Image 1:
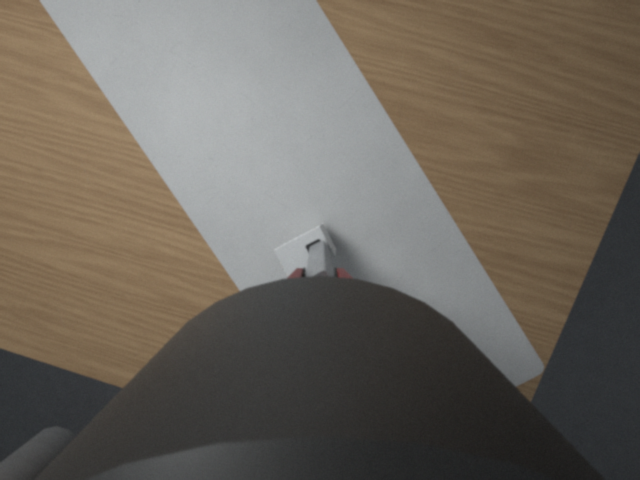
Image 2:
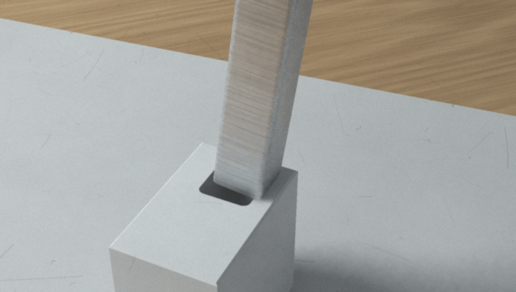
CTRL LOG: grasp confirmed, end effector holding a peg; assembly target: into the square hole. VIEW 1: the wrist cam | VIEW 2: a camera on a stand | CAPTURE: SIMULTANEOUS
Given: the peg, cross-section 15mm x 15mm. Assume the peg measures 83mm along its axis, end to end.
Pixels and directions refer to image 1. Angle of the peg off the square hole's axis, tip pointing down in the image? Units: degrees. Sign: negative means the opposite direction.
-6
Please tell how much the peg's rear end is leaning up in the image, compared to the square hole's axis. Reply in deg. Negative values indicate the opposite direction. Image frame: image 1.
-6
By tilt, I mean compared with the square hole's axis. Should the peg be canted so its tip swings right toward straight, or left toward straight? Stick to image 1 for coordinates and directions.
Right
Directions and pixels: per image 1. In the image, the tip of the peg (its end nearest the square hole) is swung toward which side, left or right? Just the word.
left
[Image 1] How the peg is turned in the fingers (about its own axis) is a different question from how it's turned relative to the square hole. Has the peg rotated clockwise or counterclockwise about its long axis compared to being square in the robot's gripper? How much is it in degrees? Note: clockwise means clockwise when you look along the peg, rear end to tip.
28° counterclockwise
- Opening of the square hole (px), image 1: [315, 249]
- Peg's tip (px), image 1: [320, 250]
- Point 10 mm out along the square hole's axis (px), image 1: [314, 251]
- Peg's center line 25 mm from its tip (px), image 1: [320, 258]
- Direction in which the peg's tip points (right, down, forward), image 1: [0.00, -0.21, 0.98]
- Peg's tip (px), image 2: [247, 175]
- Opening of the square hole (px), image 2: [234, 183]
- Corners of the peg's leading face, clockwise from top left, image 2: [234, 151], [282, 170], [260, 201], [210, 181]
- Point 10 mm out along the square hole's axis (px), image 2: [233, 154]
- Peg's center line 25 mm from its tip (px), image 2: [258, 103]
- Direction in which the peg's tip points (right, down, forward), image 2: [-0.13, 0.77, 0.63]
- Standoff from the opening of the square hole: 1 mm
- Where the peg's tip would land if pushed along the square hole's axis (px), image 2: [247, 179]
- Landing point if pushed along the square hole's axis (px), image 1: [320, 250]
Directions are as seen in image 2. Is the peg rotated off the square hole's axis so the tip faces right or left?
Left
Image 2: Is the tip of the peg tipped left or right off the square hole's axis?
Left
